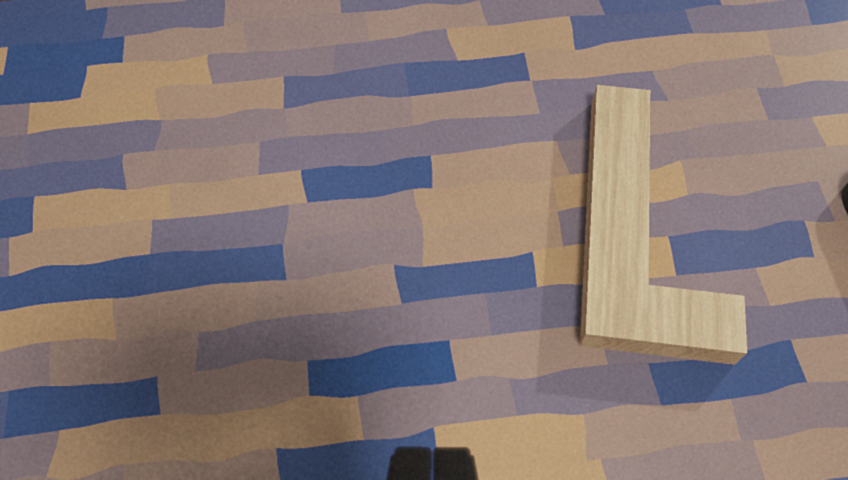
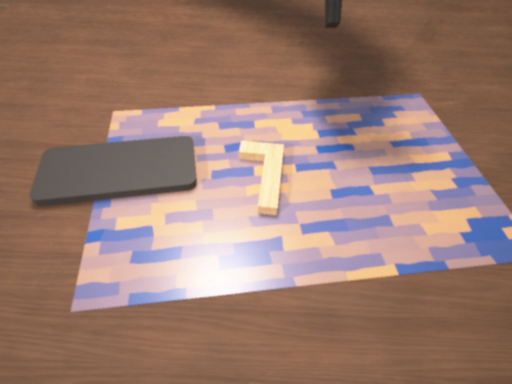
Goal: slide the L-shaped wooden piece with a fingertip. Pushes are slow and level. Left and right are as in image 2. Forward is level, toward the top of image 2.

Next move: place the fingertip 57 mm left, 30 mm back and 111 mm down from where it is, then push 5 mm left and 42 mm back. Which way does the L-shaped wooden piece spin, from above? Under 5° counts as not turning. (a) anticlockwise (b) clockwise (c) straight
c

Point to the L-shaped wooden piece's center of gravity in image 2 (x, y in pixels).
(266, 170)
